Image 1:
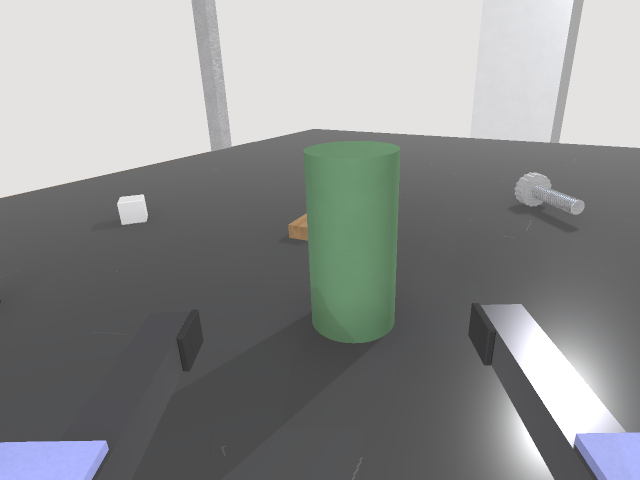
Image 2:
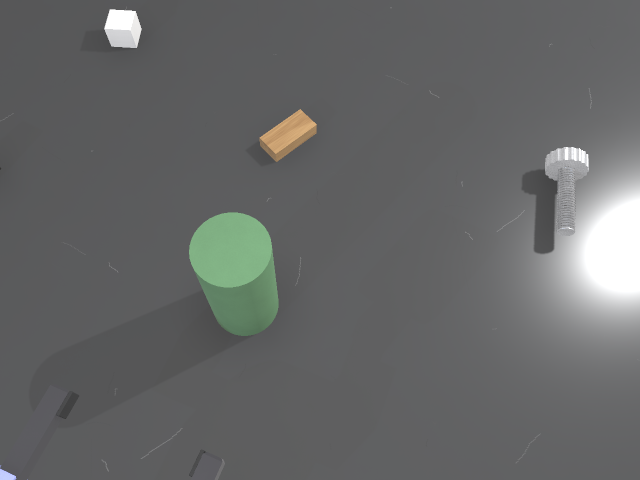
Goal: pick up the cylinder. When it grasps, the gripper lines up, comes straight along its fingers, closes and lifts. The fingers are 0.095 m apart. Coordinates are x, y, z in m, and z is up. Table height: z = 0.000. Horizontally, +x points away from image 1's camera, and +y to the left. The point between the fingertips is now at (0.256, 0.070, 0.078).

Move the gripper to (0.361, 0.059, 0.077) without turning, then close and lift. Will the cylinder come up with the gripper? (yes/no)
no

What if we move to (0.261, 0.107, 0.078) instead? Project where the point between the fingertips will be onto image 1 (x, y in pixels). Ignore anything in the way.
(234, 317)

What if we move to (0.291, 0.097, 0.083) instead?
(269, 267)
